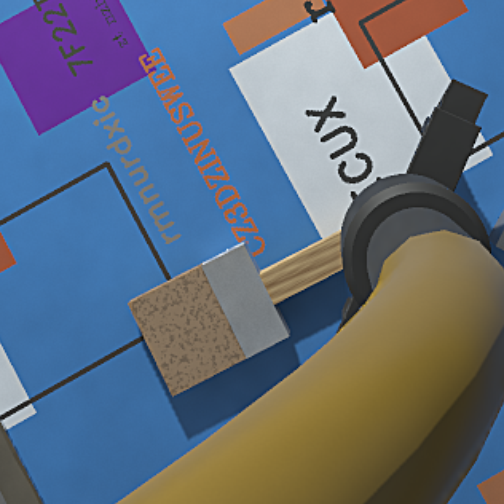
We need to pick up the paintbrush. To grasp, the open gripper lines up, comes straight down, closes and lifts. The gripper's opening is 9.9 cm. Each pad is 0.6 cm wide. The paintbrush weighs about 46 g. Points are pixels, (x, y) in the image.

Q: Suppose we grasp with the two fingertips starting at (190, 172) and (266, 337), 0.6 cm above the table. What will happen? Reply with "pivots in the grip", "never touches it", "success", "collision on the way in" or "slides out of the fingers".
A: collision on the way in
